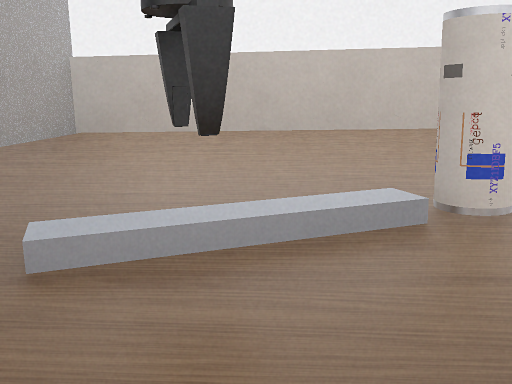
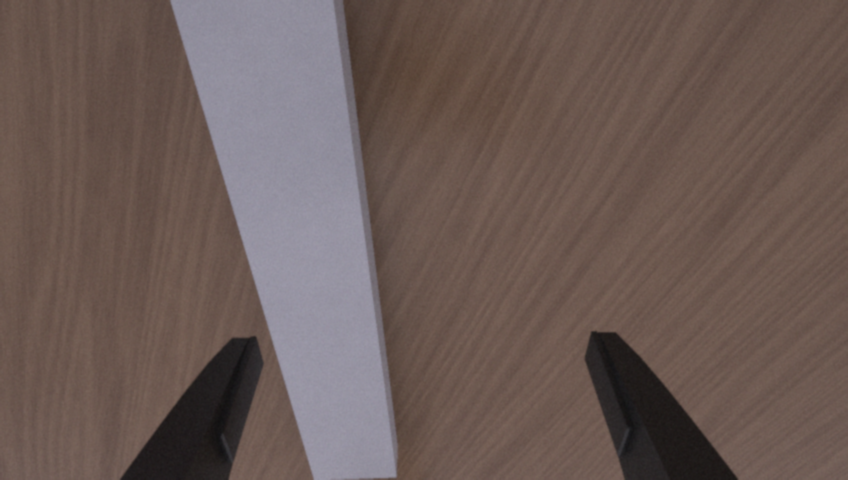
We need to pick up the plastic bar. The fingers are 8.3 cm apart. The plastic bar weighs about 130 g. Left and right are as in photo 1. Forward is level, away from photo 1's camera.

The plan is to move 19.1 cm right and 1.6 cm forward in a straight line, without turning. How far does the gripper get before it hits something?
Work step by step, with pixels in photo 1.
Path of the gripper's tip: [192, 130] to [485, 123]
Height above the table: 6.1 cm to 6.1 cm
After 14.6 cm, the body of the gripper hits the can at [457, 9].
Answer: About 14.6 cm
